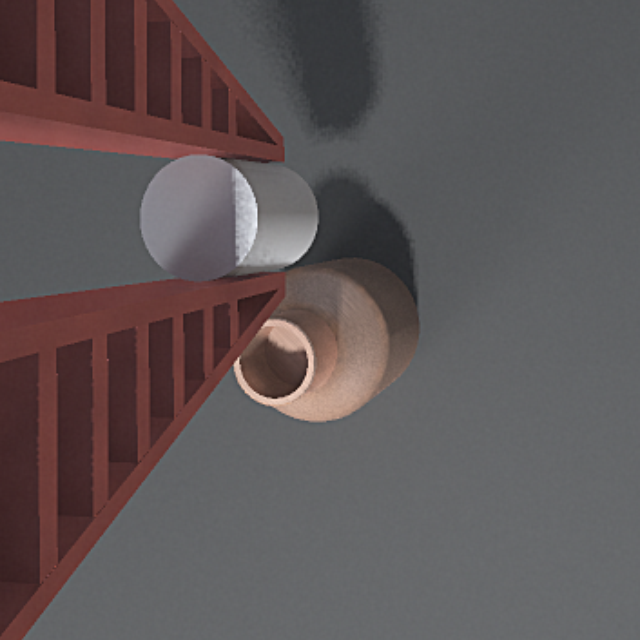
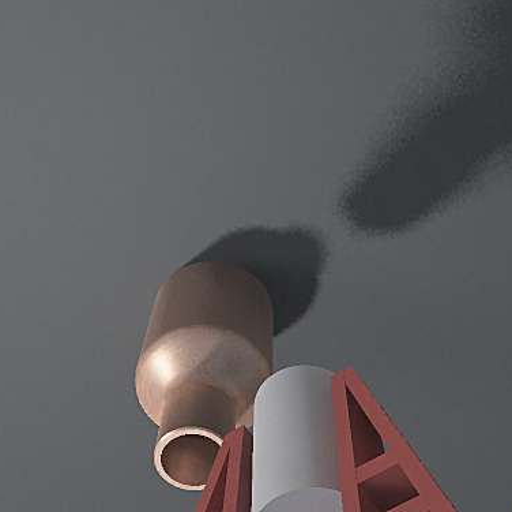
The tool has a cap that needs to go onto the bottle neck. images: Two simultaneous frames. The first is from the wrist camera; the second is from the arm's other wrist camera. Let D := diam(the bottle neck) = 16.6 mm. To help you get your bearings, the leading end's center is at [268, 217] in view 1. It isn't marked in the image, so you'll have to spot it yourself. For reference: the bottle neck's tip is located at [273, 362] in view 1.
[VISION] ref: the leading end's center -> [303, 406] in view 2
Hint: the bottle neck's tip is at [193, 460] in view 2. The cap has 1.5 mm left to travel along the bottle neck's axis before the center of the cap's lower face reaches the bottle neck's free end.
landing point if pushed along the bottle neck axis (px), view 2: [303, 400]
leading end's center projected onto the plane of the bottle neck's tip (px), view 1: [271, 216]
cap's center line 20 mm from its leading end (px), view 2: [310, 492]
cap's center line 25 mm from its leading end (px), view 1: [207, 217]

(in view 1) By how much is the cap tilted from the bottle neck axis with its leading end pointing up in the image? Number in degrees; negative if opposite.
-0.5
